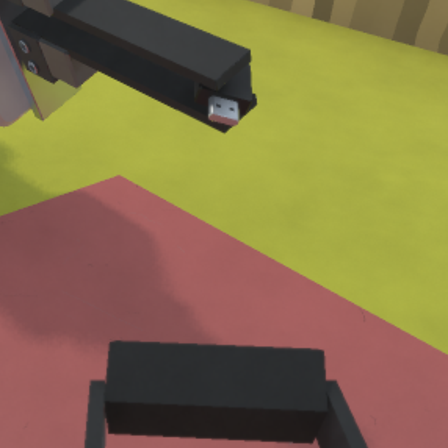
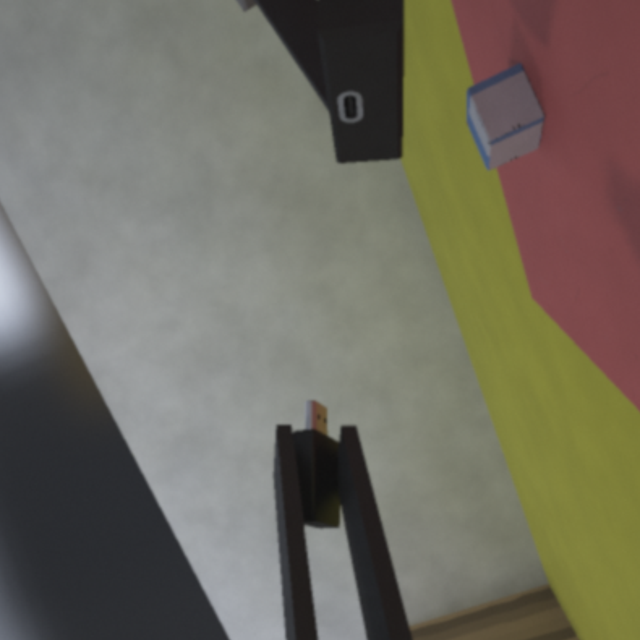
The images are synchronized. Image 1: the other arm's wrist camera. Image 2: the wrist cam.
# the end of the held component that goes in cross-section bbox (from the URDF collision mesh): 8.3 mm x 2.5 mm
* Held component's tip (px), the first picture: (223, 120)
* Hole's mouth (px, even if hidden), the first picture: (213, 353)
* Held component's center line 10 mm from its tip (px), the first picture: (223, 94)
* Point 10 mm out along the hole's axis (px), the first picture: (213, 316)
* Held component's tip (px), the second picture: (316, 404)
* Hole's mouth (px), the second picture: (350, 107)
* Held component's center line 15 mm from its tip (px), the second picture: (317, 473)
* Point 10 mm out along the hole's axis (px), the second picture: (349, 148)
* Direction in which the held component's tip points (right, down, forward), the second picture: [0.01, -0.98, 0.18]
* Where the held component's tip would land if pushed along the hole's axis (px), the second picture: (326, 112)
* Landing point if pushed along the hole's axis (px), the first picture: (219, 340)
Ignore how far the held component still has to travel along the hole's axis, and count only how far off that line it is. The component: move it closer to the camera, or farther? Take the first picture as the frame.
Farther
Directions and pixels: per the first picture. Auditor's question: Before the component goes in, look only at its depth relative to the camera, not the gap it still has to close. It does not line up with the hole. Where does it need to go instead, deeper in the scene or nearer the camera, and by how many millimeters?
Deeper in the scene, 5.5 mm
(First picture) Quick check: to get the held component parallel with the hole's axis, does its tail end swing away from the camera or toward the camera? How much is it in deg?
2.3° toward
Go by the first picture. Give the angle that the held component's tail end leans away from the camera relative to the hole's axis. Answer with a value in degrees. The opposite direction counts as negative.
2.3
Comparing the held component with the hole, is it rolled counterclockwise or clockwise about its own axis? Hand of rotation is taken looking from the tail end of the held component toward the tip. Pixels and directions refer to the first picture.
Counterclockwise
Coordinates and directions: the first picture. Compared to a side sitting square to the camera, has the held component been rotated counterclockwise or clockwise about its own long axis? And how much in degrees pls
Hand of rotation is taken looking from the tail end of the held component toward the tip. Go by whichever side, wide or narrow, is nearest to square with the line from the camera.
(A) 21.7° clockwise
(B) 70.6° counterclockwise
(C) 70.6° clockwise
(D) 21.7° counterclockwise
D
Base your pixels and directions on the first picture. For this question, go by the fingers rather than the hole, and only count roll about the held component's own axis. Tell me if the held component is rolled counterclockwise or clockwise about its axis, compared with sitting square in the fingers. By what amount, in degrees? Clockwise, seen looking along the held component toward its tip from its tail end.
29.2° counterclockwise
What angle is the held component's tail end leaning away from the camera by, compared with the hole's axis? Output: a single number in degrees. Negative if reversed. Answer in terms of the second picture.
-1.4
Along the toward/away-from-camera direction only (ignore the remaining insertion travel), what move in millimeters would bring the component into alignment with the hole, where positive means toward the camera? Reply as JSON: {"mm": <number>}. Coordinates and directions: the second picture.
{"mm": 1.7}
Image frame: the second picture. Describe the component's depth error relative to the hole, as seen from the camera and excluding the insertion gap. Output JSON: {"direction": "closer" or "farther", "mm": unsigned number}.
{"direction": "farther", "mm": 1.7}
